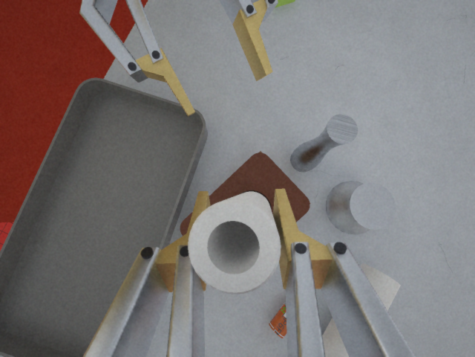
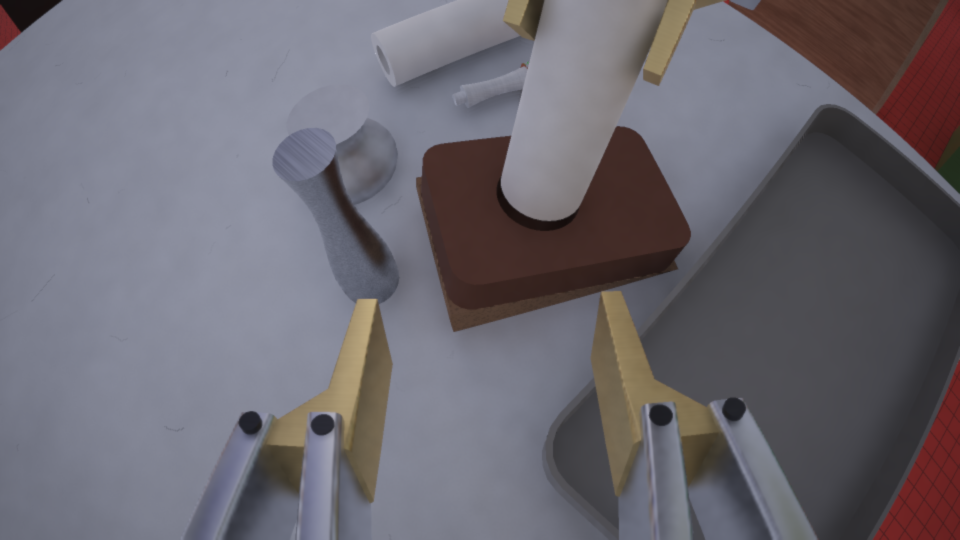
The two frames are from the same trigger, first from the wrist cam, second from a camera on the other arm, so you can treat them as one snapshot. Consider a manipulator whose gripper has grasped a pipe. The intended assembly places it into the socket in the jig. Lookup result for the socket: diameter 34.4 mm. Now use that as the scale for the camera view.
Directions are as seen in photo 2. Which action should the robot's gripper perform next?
It's lined up and straight, so guide it straight in.
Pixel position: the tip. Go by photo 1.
(251, 211)
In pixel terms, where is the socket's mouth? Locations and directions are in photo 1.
(251, 210)
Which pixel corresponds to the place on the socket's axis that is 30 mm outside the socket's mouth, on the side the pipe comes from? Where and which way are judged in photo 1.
(249, 214)
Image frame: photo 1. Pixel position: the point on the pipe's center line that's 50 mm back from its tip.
(246, 219)
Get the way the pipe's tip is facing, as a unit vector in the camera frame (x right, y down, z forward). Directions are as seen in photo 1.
[0.11, 0.03, 0.99]
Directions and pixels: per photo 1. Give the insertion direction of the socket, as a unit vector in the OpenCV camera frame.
[0.11, 0.03, 0.99]
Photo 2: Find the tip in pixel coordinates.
(542, 186)
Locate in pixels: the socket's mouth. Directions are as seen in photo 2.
(538, 195)
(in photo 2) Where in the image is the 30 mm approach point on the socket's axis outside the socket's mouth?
(555, 145)
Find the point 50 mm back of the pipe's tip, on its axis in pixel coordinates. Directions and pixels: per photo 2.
(574, 92)
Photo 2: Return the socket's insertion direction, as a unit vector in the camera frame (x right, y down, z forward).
[-0.12, 0.48, 0.87]
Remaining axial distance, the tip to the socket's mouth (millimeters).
6.0 mm
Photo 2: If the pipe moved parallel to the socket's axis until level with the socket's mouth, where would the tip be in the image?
(539, 195)
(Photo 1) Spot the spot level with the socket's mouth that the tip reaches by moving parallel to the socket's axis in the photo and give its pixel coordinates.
(251, 210)
